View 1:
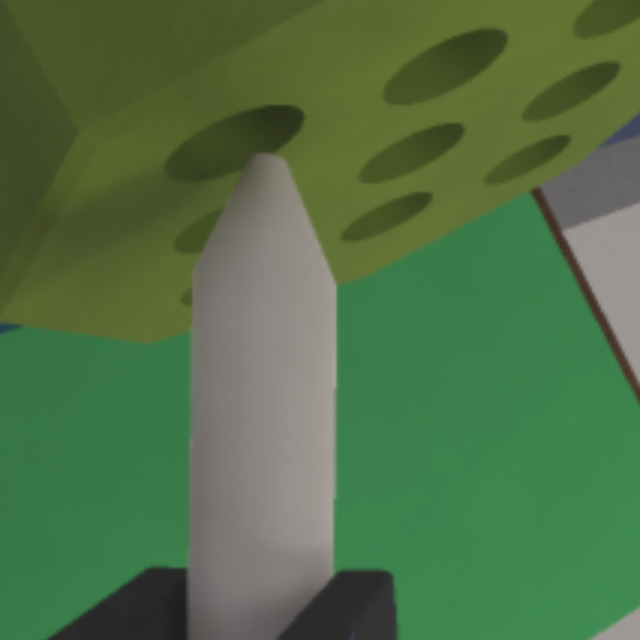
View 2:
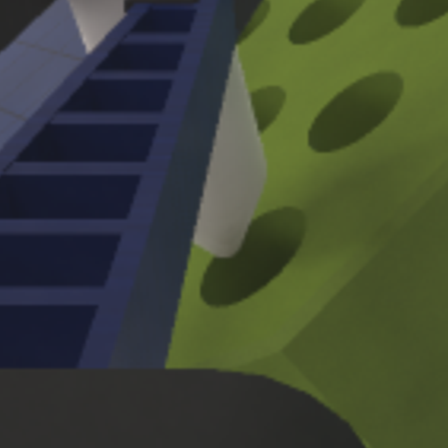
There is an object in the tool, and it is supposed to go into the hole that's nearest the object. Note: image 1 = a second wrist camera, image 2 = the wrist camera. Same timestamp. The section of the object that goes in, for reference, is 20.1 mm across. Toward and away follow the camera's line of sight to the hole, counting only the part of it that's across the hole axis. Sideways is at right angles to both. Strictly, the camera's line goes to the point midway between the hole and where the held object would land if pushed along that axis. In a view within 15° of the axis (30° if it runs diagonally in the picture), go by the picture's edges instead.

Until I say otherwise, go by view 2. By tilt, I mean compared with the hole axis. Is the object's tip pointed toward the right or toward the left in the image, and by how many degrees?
Toward the left, 15°

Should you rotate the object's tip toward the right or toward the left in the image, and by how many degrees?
Toward the right, 15°

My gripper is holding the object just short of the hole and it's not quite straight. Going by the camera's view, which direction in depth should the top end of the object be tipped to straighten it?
Away from the camera

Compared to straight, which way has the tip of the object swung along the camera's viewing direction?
Away from the camera

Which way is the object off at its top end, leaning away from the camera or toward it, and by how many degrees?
Toward the camera, 26°

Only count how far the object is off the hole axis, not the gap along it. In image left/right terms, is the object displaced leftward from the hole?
Yes

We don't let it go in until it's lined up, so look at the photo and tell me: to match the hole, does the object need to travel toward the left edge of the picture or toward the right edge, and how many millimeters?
Toward the right edge, 2 mm

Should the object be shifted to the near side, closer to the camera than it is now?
Yes

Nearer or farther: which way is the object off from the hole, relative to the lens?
Farther

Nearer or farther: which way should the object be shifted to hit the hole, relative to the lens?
Nearer
